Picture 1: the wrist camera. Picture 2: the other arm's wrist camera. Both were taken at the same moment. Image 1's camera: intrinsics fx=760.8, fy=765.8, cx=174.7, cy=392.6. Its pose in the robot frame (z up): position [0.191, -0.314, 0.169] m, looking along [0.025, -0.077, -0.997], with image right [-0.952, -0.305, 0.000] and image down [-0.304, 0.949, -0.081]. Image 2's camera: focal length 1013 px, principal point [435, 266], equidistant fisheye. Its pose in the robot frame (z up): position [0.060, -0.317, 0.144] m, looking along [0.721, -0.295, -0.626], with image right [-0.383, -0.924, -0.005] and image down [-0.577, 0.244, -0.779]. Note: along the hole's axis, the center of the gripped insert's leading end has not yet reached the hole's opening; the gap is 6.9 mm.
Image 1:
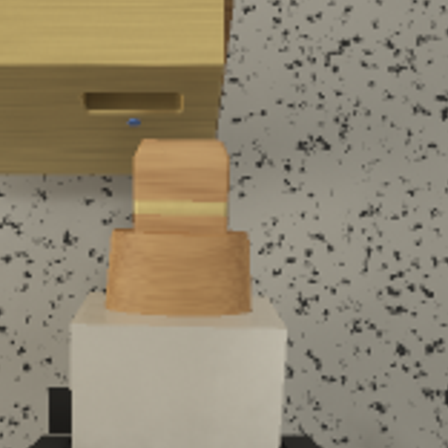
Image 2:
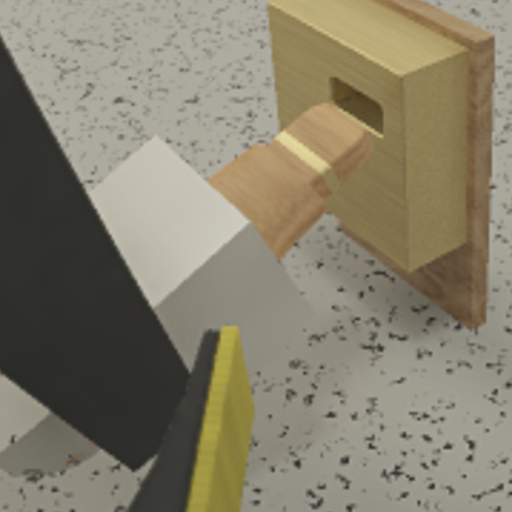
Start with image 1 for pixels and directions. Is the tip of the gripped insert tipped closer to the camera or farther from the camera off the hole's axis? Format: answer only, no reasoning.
Closer
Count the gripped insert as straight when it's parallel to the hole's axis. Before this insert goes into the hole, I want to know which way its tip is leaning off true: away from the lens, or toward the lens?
Toward the lens
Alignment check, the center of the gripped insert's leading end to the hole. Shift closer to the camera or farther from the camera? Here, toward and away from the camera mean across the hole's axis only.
Farther
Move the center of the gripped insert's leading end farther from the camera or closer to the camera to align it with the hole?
Farther
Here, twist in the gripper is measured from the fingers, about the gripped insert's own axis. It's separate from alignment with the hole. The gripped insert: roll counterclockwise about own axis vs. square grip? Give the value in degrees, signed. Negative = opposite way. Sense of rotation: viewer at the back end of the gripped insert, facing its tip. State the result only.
0
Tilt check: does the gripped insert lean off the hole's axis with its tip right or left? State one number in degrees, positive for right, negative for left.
1
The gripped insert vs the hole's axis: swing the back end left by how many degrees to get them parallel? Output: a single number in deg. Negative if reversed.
-1
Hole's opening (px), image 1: [132, 103]
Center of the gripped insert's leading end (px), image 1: [182, 140]
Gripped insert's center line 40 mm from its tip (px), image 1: [176, 389]
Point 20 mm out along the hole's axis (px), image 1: [131, 228]
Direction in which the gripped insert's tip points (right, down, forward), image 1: [0.02, -0.95, -0.30]
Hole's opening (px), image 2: [356, 106]
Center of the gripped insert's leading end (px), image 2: [350, 124]
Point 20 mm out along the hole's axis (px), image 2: [263, 144]
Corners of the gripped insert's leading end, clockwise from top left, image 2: [325, 101], [366, 129], [375, 147], [335, 119]
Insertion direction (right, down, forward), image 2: [0.76, -0.41, 0.50]
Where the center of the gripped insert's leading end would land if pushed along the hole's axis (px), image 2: [382, 110]
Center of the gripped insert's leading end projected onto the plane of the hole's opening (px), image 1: [182, 96]
